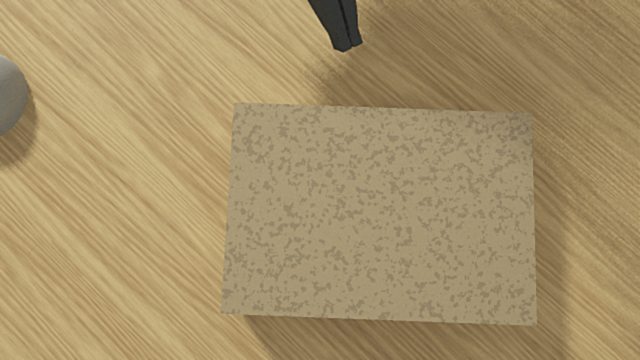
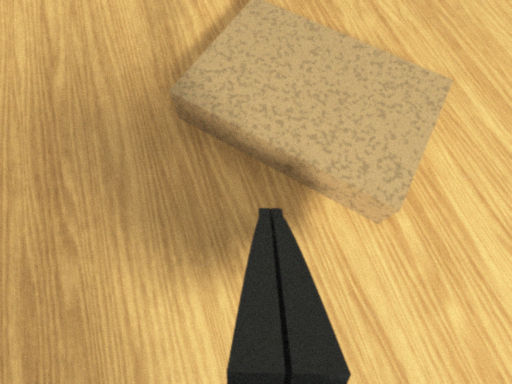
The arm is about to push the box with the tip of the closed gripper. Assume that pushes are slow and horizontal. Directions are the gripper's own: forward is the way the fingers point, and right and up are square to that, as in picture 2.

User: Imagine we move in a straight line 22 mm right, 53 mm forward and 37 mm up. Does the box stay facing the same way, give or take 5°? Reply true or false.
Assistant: true

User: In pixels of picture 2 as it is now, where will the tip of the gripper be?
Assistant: (305, 118)

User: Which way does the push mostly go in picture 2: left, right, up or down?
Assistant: up

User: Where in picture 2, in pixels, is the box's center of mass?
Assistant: (310, 100)
